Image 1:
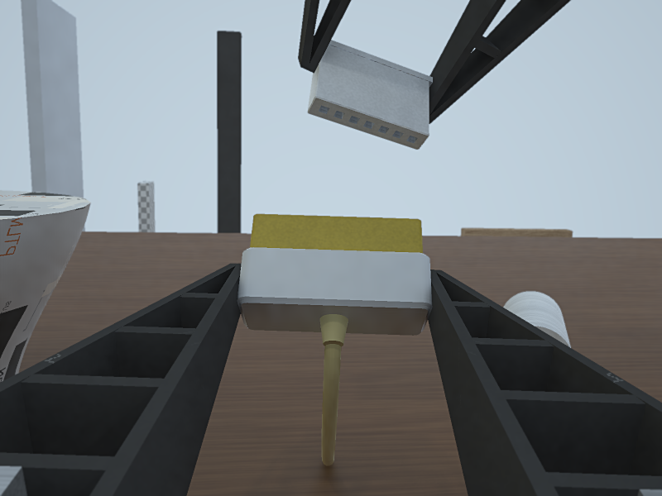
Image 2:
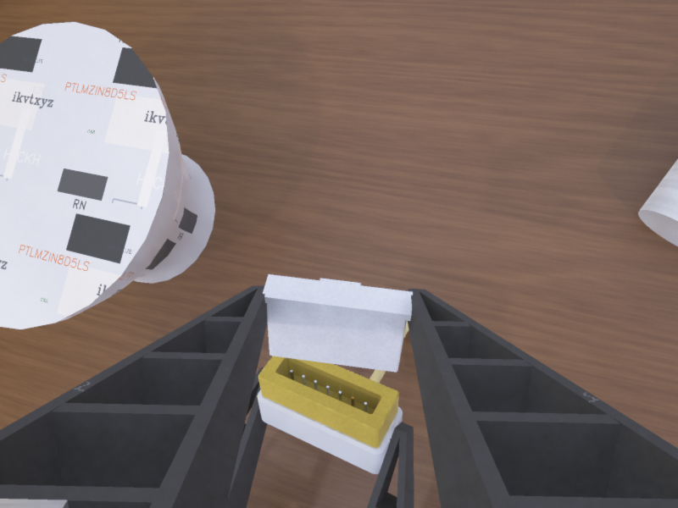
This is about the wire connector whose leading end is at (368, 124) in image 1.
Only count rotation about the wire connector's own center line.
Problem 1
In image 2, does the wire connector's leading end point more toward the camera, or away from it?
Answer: Away

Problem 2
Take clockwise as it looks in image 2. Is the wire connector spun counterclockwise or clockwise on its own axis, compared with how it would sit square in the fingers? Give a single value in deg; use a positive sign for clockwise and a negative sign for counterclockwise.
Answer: 7

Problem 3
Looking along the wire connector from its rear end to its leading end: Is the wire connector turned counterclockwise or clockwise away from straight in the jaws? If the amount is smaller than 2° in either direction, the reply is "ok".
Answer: Clockwise

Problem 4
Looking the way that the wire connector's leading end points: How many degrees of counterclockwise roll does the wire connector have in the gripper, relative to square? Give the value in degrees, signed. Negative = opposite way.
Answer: -7
